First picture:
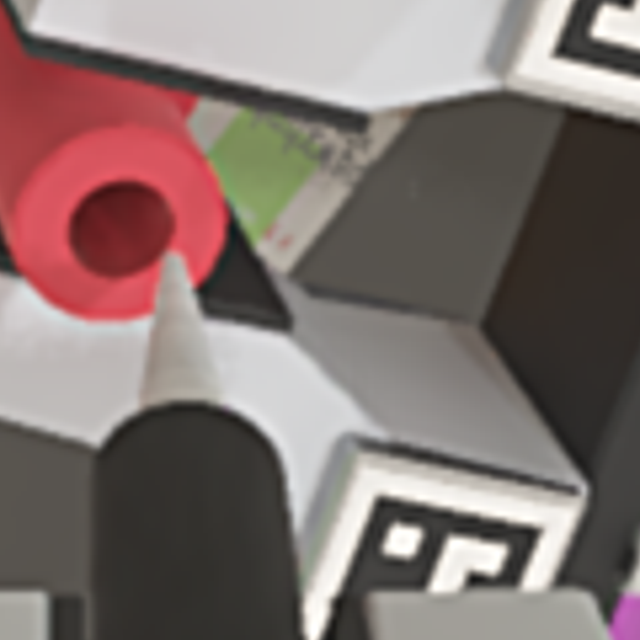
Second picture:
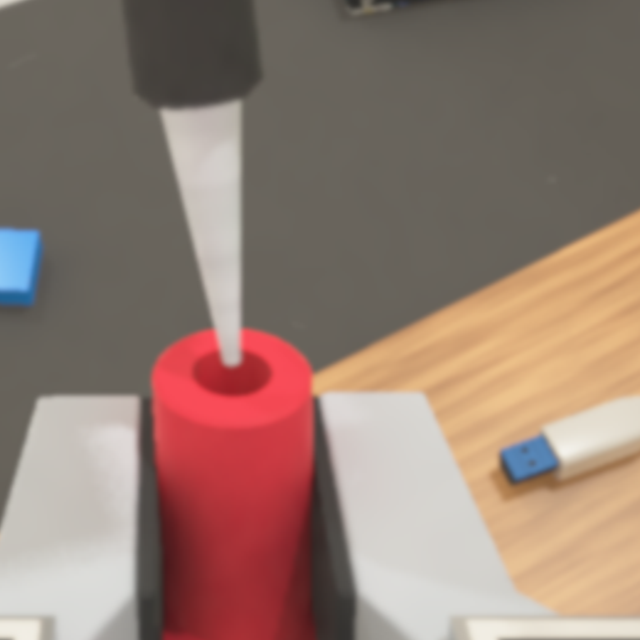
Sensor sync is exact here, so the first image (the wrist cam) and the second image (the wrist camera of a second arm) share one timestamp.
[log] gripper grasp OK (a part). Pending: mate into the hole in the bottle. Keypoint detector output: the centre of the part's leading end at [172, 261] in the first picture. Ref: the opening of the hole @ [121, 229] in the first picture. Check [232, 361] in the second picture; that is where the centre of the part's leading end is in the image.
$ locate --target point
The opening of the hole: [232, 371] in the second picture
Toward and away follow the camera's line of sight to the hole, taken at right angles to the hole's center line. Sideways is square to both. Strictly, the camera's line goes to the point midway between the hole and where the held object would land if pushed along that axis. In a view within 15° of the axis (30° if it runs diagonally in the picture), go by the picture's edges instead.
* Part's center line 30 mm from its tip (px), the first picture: [194, 578]
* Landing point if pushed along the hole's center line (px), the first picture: [161, 239]
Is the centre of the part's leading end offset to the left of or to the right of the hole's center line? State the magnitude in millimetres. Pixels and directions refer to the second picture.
0.0 mm
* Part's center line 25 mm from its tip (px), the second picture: [193, 49]
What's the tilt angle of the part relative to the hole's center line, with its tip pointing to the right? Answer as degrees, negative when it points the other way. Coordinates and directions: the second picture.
6
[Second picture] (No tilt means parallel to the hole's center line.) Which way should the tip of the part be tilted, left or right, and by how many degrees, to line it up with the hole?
Left, 6 degrees
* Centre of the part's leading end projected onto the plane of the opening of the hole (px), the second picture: [232, 391]
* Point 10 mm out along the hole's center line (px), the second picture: [229, 264]
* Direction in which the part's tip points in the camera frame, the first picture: [0.07, -0.35, 0.93]
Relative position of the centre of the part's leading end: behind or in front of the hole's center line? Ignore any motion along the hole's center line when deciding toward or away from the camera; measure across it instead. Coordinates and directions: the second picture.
In front
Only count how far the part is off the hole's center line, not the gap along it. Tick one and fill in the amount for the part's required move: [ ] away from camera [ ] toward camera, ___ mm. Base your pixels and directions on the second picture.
Away from camera, 2.6 mm
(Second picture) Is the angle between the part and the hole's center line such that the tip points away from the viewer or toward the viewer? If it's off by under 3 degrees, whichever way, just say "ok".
Toward
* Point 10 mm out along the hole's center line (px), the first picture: [161, 312]
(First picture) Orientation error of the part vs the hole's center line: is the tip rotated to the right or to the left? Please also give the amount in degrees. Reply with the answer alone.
Right, 11 degrees
